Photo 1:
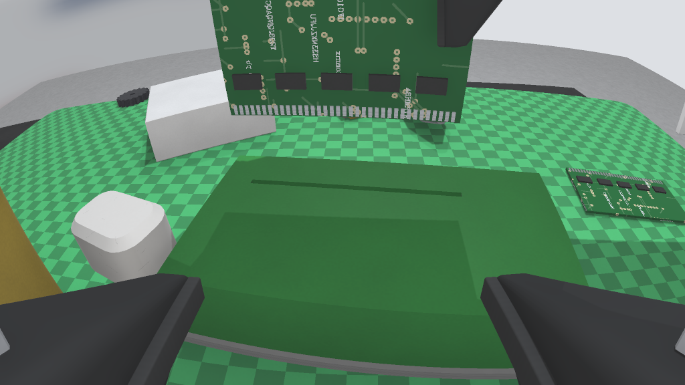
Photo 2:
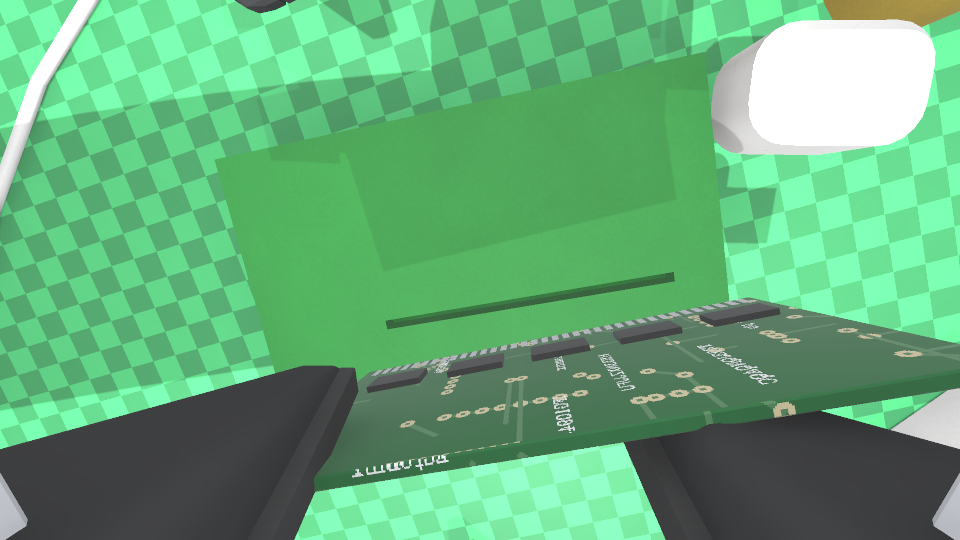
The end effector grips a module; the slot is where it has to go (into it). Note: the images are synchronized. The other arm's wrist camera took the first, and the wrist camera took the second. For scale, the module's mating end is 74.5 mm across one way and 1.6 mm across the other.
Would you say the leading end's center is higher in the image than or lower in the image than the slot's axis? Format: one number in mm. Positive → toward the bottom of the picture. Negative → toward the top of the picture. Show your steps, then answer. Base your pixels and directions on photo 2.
Leading end at [548, 340], slot at [525, 301]
Gap along the axis ≈ 26.0 mm
Pushed straight in, it lands at [538, 306]
Its miss has a component of 4.5 px toward the bottom of the picture
Scale that way ≈ 3.75 px/mm
Offset = 4.5 / 3.75 = 1.2 mm
So: 1.2
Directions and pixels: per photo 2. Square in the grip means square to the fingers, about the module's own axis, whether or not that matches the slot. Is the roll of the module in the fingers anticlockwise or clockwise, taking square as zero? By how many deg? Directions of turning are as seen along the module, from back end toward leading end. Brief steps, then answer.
Across its leading end, its midline runs from [378, 374] to [739, 303]
Square in the fingers, that would run from [373, 335] to [743, 345]
So it's rolled about 13° anticlockwise
So: 13 degrees anticlockwise
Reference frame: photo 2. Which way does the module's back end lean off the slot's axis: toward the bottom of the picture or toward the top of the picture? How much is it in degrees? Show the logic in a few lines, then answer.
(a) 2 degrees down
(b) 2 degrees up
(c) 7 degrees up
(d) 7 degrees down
Leading end at [548, 340]
30 mm back along its center line: [562, 396]
If it were straight, that would be at [573, 423]
The difference has a component of 25.5 px toward the top of the picture
At about 7.61 px/mm, that's 25.5 / 7.61 = 3.4 mm
Its back end leans asin(3.4 / 30) = 7° that way, so its leading end points toward the bottom of the picture
So: c
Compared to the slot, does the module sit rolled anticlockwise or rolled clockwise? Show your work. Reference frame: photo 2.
Across its leading end, its midline runs from [378, 374] to [739, 303]
Matched to the slot, that would run from [376, 366] to [741, 311]
So it's rolled about 3° anticlockwise
So: Anticlockwise
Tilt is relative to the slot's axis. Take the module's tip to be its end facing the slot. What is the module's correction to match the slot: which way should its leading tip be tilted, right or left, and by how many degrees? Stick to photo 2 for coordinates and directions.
Left, 3 degrees
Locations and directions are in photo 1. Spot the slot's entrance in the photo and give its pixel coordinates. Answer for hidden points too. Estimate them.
[353, 187]
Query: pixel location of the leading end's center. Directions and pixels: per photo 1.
[342, 115]
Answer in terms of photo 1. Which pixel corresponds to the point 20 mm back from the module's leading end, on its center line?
[340, 57]
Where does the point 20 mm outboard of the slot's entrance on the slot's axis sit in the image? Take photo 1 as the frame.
[352, 135]
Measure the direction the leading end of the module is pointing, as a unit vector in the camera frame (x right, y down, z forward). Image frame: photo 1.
[0.02, 0.74, 0.67]
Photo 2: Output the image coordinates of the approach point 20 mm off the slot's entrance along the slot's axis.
[529, 324]
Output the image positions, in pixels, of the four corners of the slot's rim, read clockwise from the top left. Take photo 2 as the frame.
[388, 320], [670, 272], [671, 281], [390, 328]
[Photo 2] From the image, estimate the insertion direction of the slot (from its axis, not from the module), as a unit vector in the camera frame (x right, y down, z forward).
[0.07, -0.17, 0.98]
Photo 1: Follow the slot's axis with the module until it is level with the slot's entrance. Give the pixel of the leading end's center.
[344, 184]
